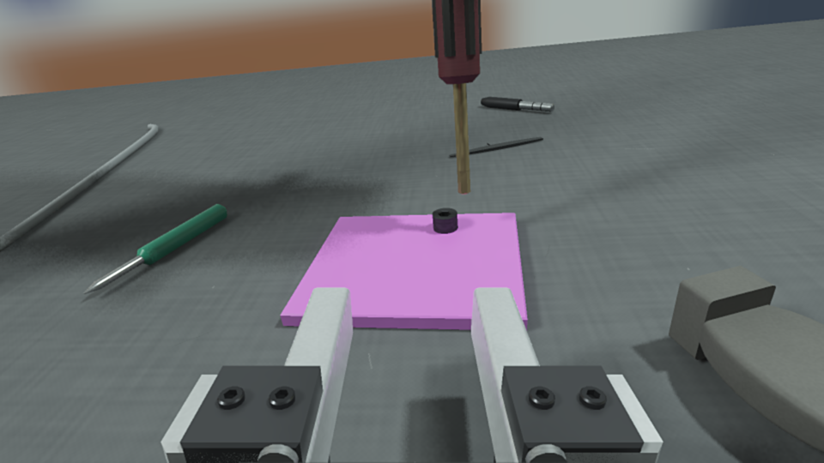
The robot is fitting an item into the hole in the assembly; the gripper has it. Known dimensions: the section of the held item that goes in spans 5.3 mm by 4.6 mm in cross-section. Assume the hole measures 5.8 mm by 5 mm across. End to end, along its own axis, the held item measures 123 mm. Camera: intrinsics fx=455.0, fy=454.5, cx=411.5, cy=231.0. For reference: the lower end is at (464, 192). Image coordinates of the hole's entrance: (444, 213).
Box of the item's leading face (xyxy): [458, 191, 470, 194]
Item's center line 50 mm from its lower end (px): (458, 68)
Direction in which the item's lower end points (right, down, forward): [0.08, 0.94, 0.34]
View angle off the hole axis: 63.4°
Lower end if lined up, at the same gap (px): (443, 192)
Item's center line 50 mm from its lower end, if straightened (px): (458, 70)

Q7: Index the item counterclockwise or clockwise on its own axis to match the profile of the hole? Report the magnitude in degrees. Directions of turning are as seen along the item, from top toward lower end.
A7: Hard to tell from this view: somewhere between 14.0° clockwise and 24.0° counterclockwise. A closer look or another angle would help.

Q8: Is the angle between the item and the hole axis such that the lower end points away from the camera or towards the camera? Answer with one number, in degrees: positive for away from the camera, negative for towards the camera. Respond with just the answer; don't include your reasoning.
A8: -8.6

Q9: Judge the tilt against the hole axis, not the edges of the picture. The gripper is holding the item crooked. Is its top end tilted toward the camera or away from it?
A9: away
